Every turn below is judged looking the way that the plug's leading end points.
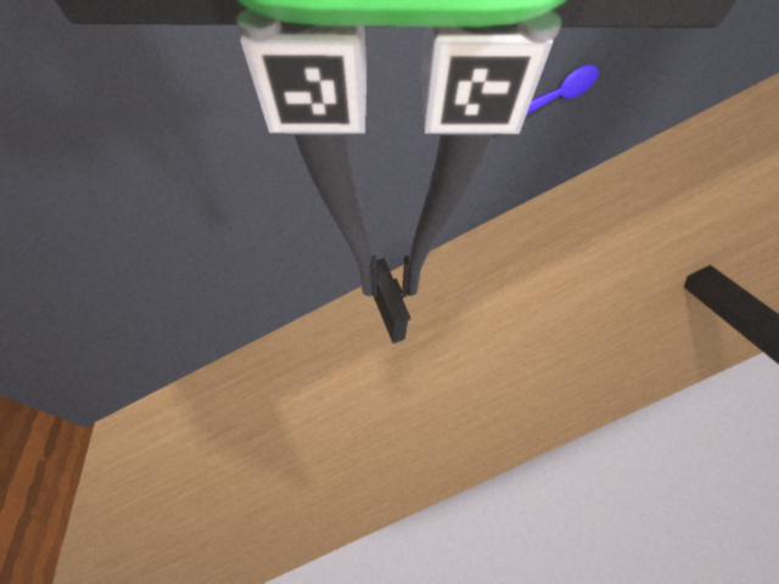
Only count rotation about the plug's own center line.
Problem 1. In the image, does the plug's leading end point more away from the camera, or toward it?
Away

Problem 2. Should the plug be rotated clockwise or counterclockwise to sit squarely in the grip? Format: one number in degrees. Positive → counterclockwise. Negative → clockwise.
-20.9

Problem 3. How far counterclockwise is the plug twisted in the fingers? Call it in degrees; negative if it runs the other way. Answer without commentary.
20.9
